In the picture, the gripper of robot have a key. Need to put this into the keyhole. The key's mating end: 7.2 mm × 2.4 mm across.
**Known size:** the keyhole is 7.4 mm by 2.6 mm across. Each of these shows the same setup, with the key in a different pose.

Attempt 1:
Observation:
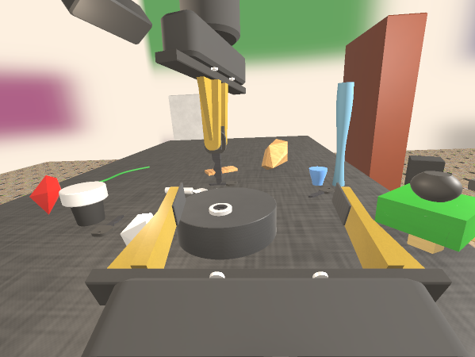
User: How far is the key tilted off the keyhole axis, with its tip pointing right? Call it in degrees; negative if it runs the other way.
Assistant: -0.2

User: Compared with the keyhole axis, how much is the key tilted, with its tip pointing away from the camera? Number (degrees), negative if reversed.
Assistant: 0.0
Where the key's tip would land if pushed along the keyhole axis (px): [220, 207]

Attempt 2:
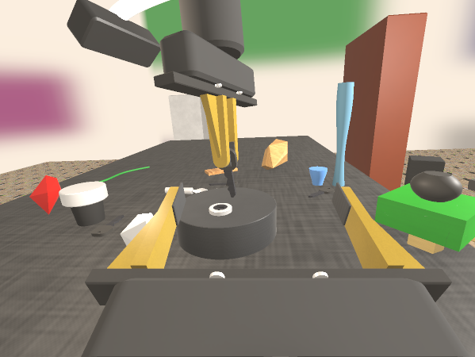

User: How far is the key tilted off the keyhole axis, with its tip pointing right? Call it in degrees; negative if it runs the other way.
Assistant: +5.6

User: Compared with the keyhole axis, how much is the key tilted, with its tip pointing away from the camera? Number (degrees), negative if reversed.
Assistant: +11.7
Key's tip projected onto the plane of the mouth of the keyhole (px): [233, 207]

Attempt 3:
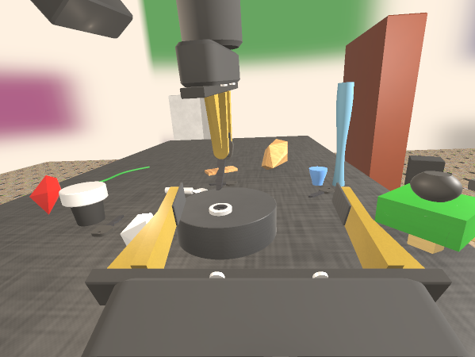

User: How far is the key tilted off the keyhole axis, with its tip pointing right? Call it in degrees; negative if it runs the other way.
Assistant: -12.6

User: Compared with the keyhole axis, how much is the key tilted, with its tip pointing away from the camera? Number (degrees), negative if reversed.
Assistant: -13.0
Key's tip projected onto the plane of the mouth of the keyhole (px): [218, 207]

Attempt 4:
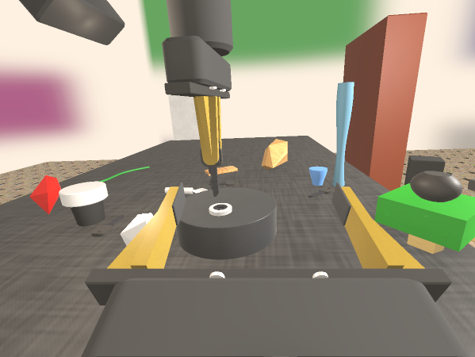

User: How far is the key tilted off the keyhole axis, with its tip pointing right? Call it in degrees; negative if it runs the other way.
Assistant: +0.4

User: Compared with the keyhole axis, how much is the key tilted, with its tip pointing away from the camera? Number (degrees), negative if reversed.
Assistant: +2.0
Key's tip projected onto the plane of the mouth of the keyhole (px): [216, 207]
